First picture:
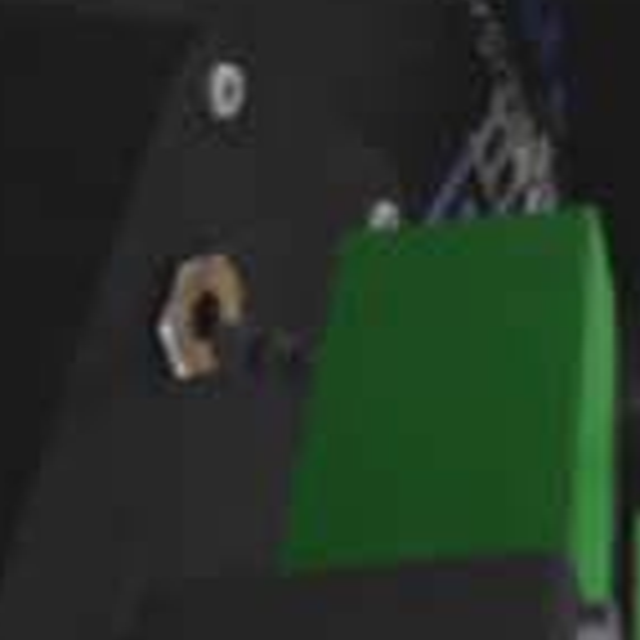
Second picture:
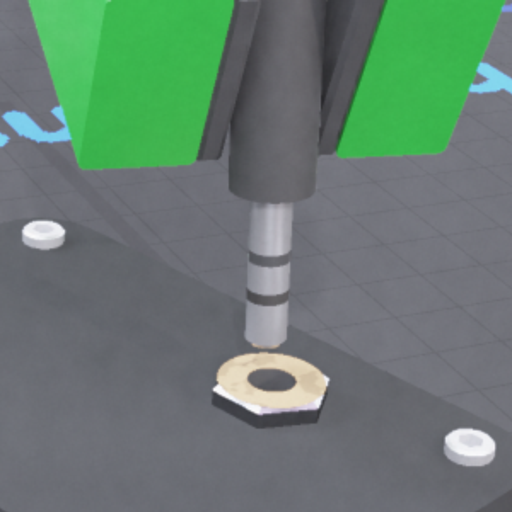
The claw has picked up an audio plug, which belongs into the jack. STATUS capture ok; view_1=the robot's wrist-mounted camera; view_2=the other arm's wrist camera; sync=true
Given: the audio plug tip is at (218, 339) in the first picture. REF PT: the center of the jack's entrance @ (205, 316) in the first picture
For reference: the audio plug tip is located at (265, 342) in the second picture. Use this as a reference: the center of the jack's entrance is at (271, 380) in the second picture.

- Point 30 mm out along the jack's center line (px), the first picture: (548, 384)
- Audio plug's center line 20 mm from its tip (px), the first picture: (438, 403)
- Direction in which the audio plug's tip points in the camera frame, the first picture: [-0.88, -0.21, 0.43]
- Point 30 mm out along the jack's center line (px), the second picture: (307, 39)
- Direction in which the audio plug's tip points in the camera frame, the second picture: [-0.01, 0.88, 0.47]
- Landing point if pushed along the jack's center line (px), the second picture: (263, 368)
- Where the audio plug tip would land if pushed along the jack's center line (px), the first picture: (191, 334)

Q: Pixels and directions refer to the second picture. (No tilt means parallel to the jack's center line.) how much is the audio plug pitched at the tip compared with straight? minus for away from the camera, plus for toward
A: +2°

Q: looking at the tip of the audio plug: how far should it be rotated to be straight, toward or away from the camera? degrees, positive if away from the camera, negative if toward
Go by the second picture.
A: +2°

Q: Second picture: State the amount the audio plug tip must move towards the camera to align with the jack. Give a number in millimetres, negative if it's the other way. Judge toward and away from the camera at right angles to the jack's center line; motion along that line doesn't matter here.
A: 1.9

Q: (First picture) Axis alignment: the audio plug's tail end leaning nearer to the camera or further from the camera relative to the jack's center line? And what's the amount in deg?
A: 1 degree nearer

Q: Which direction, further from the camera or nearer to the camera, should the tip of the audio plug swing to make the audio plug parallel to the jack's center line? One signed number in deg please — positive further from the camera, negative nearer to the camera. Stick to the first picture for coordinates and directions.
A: -1

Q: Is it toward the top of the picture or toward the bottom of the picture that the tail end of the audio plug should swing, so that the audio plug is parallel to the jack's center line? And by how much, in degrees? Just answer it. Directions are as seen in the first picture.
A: 4 degrees up

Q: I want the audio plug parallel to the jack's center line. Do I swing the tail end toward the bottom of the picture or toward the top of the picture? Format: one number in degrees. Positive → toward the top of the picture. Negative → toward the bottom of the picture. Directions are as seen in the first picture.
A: 4
